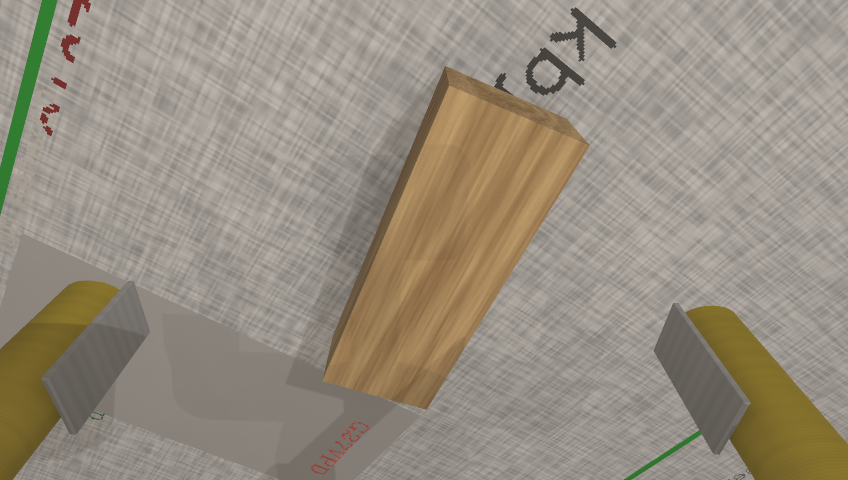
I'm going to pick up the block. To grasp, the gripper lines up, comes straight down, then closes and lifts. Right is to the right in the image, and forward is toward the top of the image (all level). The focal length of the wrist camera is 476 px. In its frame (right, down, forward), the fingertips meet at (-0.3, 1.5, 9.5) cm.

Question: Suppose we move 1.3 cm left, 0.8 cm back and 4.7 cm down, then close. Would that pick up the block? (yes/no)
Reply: yes

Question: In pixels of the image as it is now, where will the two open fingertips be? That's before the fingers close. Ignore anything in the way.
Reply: (187, 226) and (541, 241)

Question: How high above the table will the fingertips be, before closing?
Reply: 1.4 cm
